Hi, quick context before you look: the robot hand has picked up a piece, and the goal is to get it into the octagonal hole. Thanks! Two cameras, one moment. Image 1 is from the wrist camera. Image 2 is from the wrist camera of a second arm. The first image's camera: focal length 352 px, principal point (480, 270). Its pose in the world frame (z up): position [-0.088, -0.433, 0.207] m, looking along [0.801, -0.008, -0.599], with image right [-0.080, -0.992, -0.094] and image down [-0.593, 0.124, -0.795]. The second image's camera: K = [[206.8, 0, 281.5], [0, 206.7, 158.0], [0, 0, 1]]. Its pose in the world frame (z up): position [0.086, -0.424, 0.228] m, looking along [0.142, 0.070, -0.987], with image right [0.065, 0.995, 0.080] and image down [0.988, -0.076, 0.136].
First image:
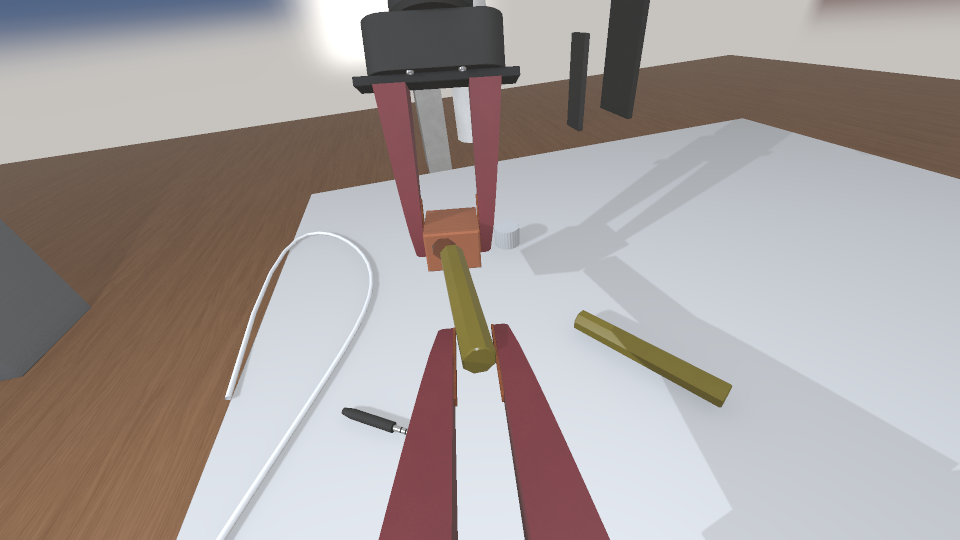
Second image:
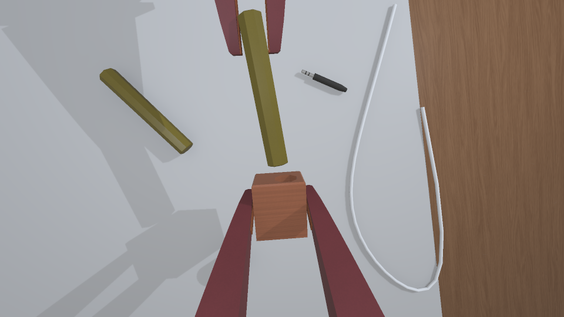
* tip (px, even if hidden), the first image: (451, 254)
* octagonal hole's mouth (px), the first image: (444, 249)
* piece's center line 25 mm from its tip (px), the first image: (456, 273)
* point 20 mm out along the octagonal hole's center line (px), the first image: (444, 263)
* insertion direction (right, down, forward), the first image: [-0.07, -0.52, 0.85]
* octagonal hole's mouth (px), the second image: (285, 178)
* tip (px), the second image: (278, 163)
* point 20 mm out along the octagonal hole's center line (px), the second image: (284, 153)
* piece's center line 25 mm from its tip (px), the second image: (271, 131)
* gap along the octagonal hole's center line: 12.6 mm
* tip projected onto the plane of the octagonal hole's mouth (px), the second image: (279, 179)
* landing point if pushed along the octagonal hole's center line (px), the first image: (451, 245)

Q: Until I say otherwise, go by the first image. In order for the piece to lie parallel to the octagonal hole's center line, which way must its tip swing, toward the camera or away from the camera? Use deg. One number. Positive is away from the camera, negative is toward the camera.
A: -1.3

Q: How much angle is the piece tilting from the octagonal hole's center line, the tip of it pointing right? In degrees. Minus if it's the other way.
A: -6.8

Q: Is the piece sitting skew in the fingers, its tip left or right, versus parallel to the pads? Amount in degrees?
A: 6.9° left

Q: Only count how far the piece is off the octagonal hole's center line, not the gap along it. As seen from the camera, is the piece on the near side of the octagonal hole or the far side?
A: near

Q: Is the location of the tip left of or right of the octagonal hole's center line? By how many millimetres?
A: 5.1 mm right

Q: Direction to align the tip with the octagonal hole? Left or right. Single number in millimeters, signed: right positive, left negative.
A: -5.1
